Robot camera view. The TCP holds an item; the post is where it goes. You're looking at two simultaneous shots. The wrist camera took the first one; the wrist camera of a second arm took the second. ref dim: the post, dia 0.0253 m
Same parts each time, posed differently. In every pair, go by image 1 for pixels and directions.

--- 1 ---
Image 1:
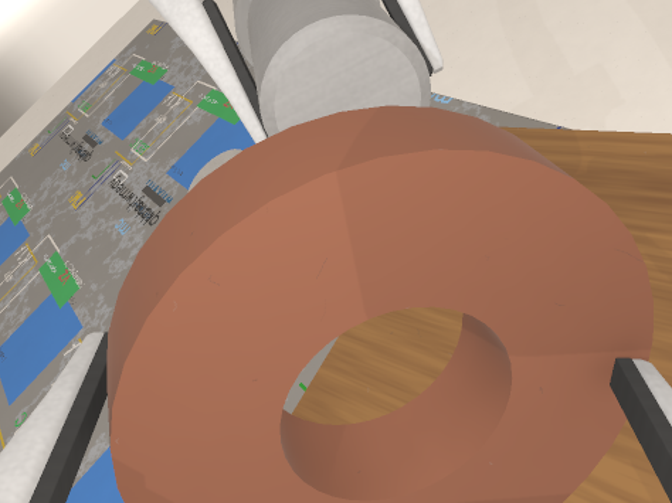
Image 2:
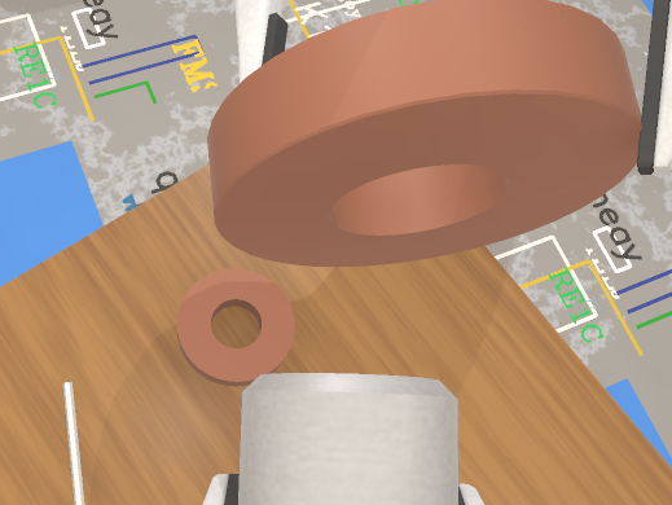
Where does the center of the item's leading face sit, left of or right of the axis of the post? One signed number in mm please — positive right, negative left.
-9
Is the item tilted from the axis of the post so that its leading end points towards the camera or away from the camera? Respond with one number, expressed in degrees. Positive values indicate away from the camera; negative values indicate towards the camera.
-4
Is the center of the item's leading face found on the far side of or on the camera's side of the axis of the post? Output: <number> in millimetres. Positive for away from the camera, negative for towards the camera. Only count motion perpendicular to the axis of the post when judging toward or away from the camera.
19
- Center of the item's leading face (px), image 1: [361, 340]
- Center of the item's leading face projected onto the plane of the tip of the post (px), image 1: [330, 230]
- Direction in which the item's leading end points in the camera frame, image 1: [-0.22, -0.41, 0.89]

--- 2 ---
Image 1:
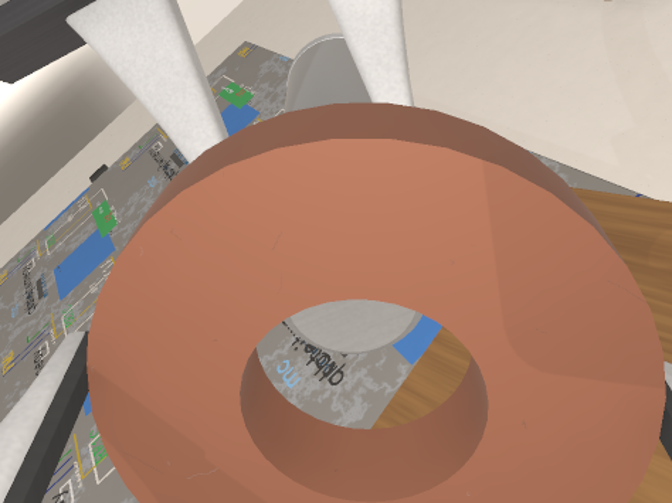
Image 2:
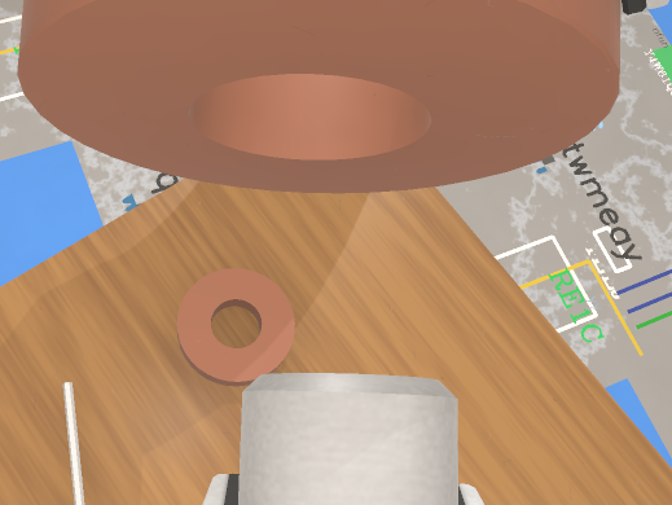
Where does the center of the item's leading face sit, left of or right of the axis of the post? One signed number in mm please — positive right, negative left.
1
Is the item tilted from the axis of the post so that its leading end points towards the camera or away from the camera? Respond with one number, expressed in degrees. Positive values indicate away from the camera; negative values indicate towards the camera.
3
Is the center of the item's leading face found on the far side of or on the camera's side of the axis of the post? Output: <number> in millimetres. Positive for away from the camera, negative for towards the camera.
-12
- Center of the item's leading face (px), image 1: [361, 341]
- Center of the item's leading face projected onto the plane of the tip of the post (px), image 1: [353, 232]
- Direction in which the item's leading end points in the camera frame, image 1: [0.13, -0.36, 0.93]
